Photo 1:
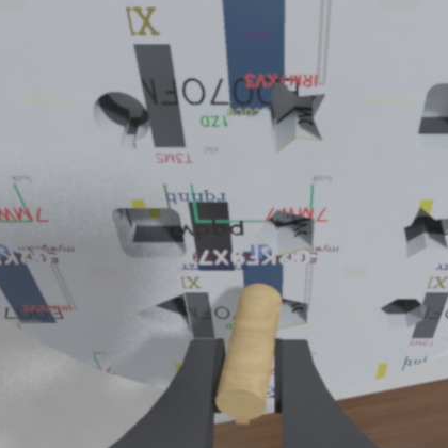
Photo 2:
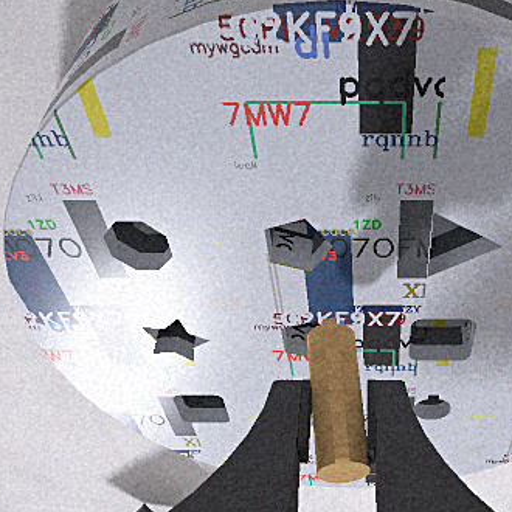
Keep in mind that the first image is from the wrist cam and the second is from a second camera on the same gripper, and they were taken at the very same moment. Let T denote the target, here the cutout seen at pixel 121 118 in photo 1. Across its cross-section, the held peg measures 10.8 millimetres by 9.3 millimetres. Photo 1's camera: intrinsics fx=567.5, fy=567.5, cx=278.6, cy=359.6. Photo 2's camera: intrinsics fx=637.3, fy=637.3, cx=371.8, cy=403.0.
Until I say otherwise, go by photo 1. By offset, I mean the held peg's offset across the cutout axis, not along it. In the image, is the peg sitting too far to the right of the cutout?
Yes

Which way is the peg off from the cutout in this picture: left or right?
right

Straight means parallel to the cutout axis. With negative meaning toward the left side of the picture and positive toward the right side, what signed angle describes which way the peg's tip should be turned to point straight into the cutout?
-7°

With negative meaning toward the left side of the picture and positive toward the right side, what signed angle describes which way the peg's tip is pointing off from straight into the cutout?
+7°

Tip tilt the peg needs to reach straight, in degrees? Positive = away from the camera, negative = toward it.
-5°

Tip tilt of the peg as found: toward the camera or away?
As found, the tip is tilted 5° away from the camera.

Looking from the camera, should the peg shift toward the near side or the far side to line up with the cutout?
Near side
